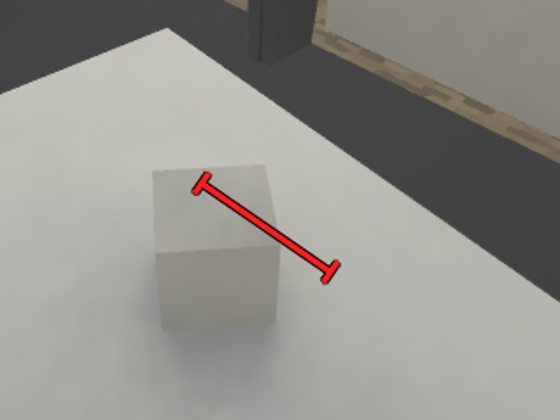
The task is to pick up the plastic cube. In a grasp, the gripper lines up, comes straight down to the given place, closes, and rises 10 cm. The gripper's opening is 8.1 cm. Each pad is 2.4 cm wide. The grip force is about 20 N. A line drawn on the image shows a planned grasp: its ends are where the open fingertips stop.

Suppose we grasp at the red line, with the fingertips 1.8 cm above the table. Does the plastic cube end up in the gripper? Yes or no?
No
